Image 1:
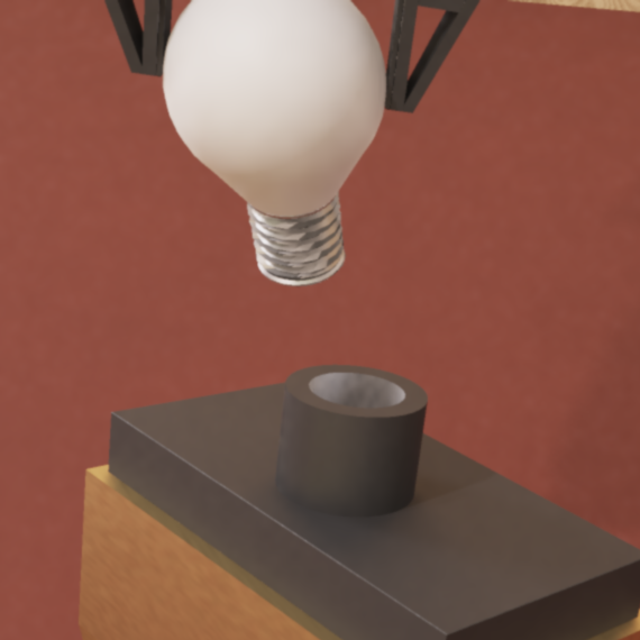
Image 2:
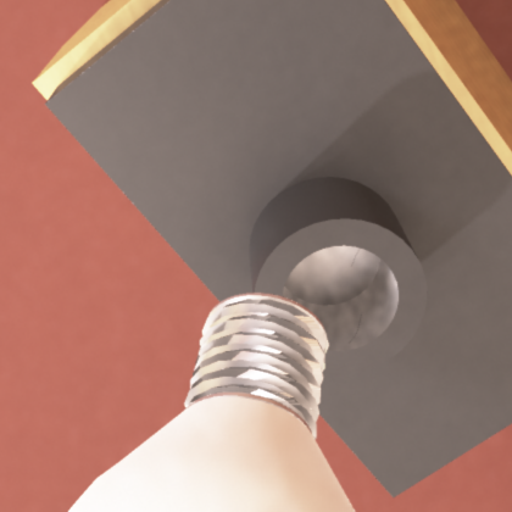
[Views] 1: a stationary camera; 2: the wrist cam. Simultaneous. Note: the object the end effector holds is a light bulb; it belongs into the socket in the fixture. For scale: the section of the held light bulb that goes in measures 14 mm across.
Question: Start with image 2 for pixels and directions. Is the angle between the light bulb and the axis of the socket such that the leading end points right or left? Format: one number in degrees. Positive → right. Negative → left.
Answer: 16
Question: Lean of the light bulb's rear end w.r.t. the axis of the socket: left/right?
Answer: Left
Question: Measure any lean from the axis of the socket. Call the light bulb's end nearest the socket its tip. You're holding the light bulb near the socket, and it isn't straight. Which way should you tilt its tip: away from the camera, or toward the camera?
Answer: away
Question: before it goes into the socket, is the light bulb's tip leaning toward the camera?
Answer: yes
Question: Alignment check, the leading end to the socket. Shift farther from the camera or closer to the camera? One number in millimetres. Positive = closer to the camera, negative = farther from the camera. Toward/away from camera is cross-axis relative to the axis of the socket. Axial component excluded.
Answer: -7.4
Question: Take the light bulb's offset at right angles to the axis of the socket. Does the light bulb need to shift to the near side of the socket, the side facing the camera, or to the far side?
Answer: far
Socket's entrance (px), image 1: (357, 389)
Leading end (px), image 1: (301, 260)
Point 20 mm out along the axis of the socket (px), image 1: (372, 270)
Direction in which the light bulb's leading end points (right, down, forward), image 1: [-0.02, 0.71, 0.71]
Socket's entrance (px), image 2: (340, 299)
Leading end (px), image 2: (266, 331)
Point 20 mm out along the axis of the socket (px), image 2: (363, 377)
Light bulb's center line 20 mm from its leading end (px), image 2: (235, 492)
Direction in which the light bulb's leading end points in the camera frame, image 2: [0.19, -0.69, 0.70]
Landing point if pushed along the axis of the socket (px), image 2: (259, 263)
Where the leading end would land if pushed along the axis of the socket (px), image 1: (290, 371)
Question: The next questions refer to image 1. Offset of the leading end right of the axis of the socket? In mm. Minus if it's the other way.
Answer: -11.0
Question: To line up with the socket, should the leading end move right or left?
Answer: Right
